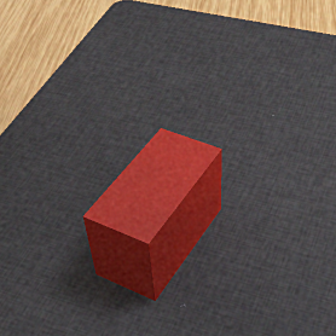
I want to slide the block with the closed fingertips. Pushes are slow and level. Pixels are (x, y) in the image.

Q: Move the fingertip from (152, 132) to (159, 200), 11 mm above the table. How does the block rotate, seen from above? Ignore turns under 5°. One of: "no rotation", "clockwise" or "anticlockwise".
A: clockwise
